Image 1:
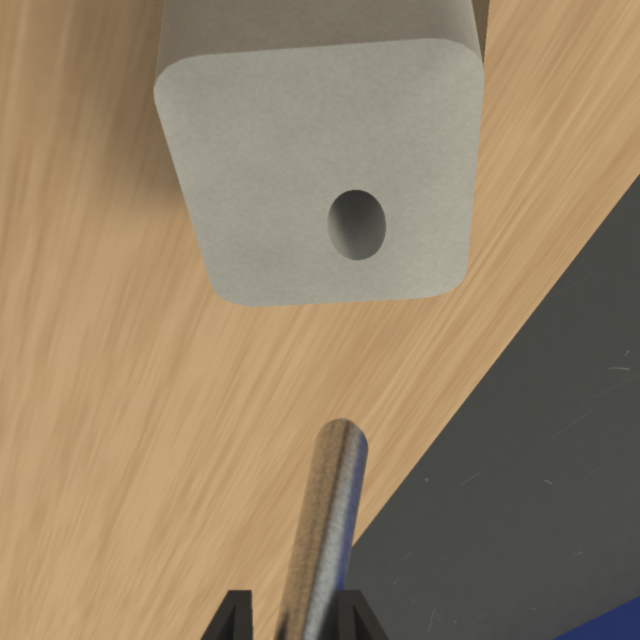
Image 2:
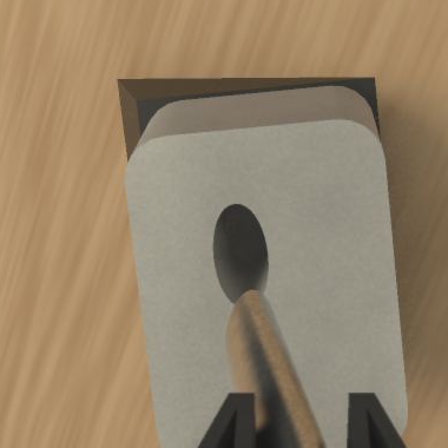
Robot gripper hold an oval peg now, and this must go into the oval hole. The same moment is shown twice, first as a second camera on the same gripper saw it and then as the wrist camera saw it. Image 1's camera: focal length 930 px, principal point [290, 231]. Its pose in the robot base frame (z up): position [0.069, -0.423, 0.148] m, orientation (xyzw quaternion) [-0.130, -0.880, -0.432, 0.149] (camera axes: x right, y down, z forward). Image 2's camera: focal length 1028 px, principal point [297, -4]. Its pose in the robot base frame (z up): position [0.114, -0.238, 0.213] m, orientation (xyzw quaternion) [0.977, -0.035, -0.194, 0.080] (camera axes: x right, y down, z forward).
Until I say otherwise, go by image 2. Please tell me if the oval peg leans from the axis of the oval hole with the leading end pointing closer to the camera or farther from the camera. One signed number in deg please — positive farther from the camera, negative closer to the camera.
-1
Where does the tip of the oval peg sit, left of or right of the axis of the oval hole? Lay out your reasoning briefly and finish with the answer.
Leading end at [251, 346], oval hole at [240, 256]
Gap along the axis ≈ 35.7 mm
Pushed straight in, it lands at [260, 244]
Its miss has a component of 18.5 px right
Scale that way ≈ 5.93 px/mm
Offset = 18.5 / 5.93 = 3.1 mm
So: Right
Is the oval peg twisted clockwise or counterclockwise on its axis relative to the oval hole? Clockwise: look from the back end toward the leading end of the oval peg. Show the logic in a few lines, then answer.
Across its leading end, its midline runs from [228, 348] to [274, 343]
Matched to the oval hole, that would run from [228, 350] to [274, 341]
So it's rolled about 6° clockwise
So: Clockwise
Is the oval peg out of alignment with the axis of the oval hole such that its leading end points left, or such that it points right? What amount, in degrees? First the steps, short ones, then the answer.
Leading end at [251, 346]
20 mm back along its center line: [280, 434]
If it were straight, that would be at [243, 429]
The difference has a component of 37.1 px right
At about 8.68 px/mm, that's 37.1 / 8.68 = 4.3 mm
Its back end leans asin(4.3 / 20) = 12° that way, so its leading end points left
So: 12° left
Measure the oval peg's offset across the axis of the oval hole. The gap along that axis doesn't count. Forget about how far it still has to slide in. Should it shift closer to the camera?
No
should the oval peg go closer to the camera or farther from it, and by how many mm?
farther from the camera, 2.6 mm
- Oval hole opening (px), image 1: [356, 226]
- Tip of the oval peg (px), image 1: [342, 445]
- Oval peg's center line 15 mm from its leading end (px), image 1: [321, 551]
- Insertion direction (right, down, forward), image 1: [0.00, -0.80, 0.60]
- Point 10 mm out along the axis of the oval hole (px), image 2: [237, 281]
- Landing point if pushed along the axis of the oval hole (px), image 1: [334, 234]
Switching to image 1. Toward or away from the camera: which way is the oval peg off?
Away from the camera
